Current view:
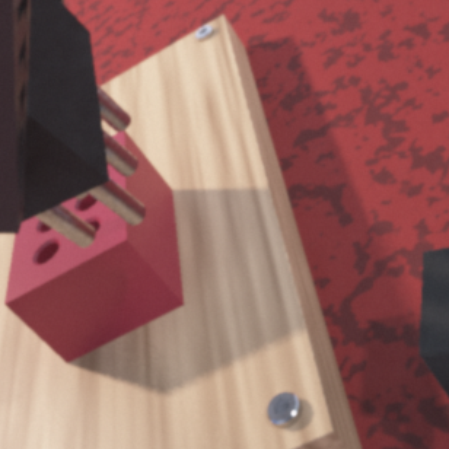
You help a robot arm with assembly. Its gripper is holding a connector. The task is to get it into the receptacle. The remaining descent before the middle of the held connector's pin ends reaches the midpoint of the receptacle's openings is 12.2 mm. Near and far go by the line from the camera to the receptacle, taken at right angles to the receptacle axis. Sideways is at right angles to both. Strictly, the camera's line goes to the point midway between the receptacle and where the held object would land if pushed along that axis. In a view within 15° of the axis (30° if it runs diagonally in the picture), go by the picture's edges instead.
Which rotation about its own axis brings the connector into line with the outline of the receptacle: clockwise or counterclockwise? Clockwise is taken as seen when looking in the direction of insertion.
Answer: Counterclockwise

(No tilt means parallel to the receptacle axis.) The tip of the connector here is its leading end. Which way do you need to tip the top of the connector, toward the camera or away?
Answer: away

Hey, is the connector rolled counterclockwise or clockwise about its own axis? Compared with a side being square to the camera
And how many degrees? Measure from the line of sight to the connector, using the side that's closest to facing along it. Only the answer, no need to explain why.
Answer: 33.8° clockwise

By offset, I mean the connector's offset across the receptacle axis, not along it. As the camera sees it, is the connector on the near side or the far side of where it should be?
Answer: the near side

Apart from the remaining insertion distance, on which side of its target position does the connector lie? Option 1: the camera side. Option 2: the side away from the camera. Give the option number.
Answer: 1

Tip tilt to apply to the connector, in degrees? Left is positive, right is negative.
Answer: +8.0°

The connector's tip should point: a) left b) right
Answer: a
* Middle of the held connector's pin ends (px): [104, 178]
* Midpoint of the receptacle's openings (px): [68, 210]
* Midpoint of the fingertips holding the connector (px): [21, 136]
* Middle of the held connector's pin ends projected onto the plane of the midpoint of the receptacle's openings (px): [151, 233]
